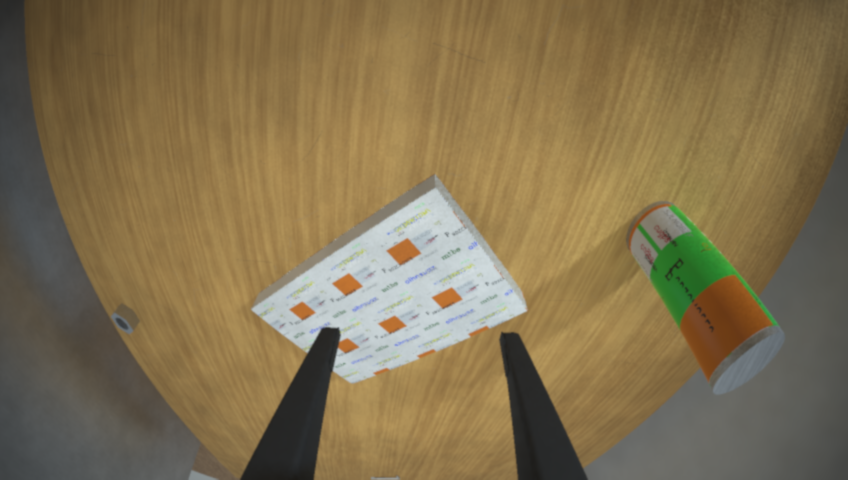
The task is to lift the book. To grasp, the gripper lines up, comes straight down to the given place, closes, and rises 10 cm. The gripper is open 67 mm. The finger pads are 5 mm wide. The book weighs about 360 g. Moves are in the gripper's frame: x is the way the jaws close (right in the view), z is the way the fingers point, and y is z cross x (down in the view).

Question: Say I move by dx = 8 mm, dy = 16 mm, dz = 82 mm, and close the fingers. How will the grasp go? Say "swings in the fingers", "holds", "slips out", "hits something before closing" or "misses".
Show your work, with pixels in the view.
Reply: Open fingertips: [381, 247] and [487, 250]
Their height above the table: 22 mm
Way in: clear.
Between the pads: nothing. They close 2 mm short of it.
Answer: misses

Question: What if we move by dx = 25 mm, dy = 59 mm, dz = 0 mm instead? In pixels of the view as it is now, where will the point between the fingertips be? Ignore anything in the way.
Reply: [465, 403]

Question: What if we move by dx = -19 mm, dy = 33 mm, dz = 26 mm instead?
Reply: [384, 335]

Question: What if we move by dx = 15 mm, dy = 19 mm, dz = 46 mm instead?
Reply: [449, 291]

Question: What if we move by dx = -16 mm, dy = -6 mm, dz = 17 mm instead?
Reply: [385, 294]
